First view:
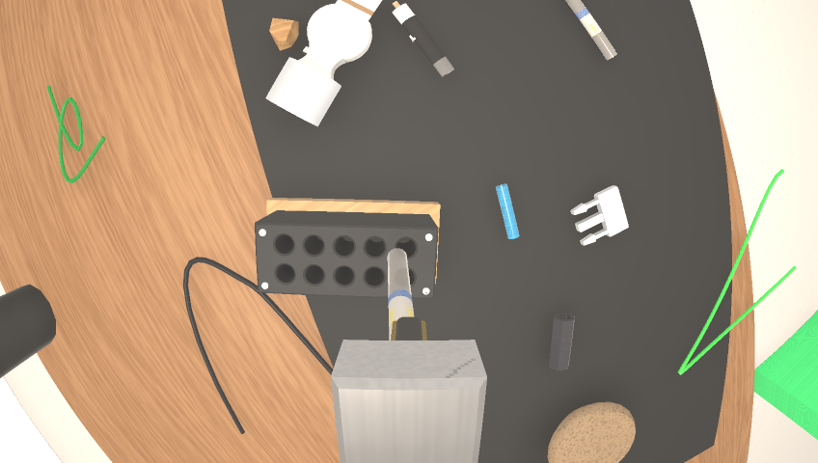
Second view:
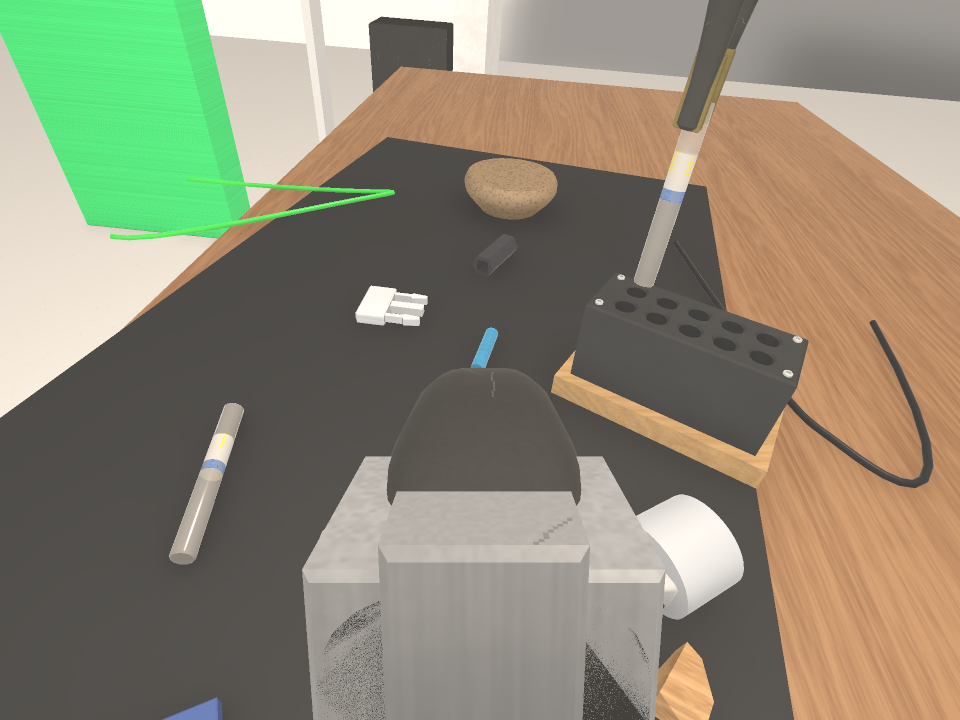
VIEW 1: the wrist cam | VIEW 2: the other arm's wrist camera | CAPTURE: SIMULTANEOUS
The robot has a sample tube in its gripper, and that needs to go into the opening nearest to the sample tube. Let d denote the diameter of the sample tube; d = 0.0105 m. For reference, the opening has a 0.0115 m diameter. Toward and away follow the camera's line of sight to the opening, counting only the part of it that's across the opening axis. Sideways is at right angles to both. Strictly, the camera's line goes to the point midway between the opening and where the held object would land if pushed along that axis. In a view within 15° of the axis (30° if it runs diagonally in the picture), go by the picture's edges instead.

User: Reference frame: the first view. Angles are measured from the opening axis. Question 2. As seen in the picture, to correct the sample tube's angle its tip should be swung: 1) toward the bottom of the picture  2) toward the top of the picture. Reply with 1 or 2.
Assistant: 1

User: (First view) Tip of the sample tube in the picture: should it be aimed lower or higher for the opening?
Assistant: lower

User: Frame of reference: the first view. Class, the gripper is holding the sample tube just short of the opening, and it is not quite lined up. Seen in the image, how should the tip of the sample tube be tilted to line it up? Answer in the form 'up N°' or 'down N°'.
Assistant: down 11°

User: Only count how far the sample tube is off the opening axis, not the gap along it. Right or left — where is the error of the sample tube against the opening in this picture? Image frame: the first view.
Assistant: Left
